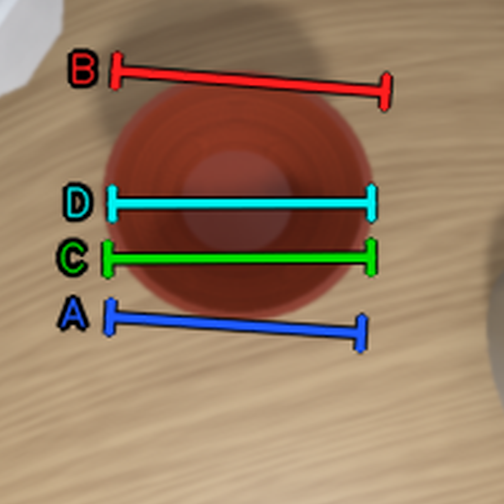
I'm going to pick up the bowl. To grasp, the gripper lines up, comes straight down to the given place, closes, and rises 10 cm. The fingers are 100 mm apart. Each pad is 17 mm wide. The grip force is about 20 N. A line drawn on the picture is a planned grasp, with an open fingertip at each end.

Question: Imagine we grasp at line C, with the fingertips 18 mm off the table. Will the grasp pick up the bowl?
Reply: Yes.
